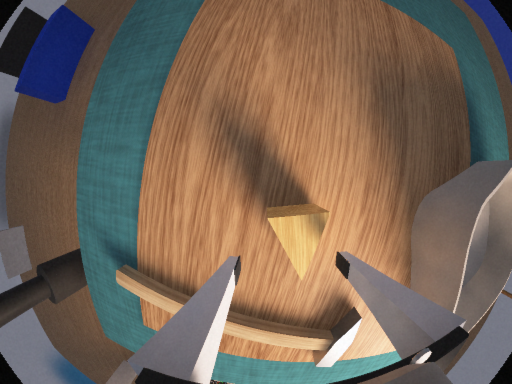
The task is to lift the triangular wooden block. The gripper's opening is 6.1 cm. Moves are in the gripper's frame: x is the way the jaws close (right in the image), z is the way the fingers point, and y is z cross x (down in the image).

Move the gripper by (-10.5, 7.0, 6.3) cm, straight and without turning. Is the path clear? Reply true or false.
false

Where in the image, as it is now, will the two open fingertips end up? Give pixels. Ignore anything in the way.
(163, 286) and (211, 293)

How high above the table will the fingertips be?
-1.6 cm

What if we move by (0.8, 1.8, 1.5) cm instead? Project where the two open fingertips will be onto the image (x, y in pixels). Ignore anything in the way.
(256, 276) and (336, 271)

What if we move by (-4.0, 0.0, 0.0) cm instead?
(182, 259) and (274, 262)
